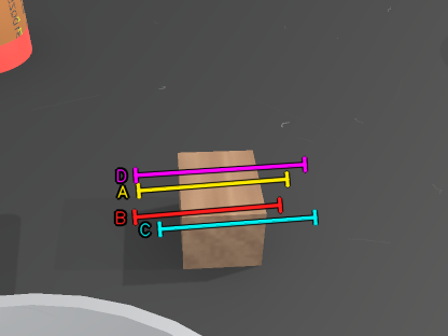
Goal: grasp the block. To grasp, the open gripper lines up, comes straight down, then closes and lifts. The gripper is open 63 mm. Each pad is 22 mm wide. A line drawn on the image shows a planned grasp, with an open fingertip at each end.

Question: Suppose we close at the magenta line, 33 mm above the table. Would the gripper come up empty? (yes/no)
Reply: yes
